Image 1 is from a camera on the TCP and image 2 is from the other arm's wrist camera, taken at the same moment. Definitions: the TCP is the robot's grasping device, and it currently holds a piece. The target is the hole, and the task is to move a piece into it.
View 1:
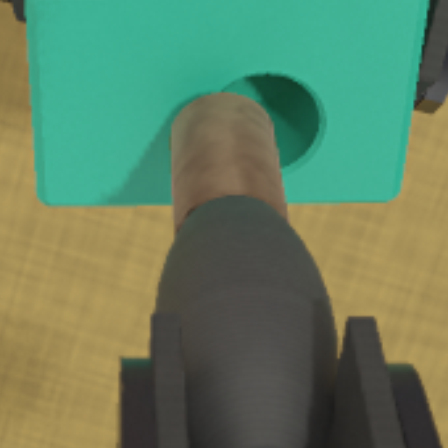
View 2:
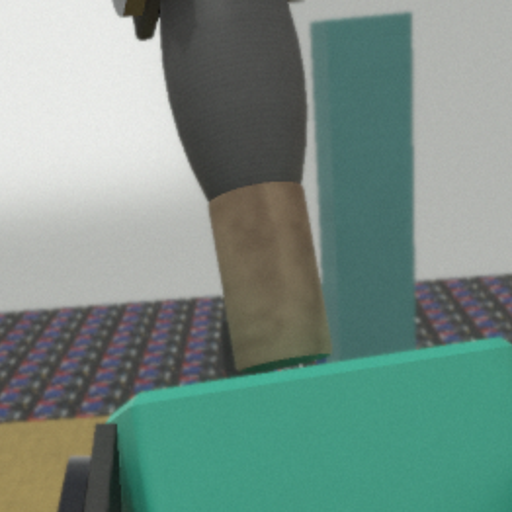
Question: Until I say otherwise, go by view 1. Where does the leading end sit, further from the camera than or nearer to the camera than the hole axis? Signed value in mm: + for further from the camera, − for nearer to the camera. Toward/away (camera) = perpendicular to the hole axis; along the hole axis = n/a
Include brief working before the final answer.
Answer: View 1: leading end at [221, 137], hole at [264, 127]
View 2: leading end at [284, 363], hole at [248, 388]
Let g be the gap along the axis, d the offset away from view 1's camera, and s the offset to the right in view 1
s ≈ -4.7 mm
In view 1 it looks 0.1 mm out along the axis: 0.51 g + 0.86 d + 0.03 s = 0.1
In view 2 it looks 2.0 mm out along the axis: 1.0 g - 0.07 d + 0.03 s = 2.0
Solving: g = 2.1 mm, d = -0.9 mm
So: -0.9
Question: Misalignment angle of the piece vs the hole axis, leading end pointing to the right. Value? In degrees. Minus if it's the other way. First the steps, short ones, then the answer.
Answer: Leading end at [221, 137]
30 mm back along its center line: [240, 309]
If it were straight, that would be at [240, 309]
The difference has a component of 0.0 px to the left
At about 11.19 px/mm, that's 0.0 / 11.19 = 0.0 mm
Its rear end leans asin(0.0 / 30) = 0° that way
So: 0
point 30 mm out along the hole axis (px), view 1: [291, 295]
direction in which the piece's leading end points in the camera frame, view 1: [0.01, -0.65, 0.76]
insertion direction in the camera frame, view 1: [0.01, -0.65, 0.76]
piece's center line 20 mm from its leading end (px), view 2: [254, 191]
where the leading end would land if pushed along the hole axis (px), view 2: [288, 381]
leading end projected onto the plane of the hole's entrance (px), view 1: [220, 127]
